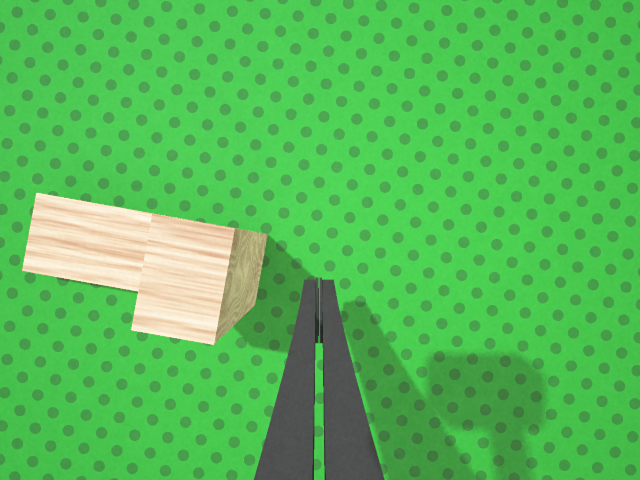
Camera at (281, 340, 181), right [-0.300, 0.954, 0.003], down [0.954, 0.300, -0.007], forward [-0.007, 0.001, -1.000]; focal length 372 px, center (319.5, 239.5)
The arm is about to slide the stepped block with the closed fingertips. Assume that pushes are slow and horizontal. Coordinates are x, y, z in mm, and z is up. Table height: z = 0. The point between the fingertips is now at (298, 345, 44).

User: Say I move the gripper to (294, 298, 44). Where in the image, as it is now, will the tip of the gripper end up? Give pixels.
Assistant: (199, 241)

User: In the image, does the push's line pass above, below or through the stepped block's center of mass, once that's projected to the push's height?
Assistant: Above it

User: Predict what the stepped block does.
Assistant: It slides, and turns counterclockwise by about 5° (seen from above).

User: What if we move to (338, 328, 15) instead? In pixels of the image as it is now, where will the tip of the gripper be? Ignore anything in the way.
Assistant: (253, 354)

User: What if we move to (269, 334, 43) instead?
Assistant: (313, 207)

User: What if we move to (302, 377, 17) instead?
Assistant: (384, 313)

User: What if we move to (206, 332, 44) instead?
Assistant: (358, 42)

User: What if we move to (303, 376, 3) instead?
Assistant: (376, 307)

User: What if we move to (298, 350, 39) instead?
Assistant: (330, 290)

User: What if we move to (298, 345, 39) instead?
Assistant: (319, 286)
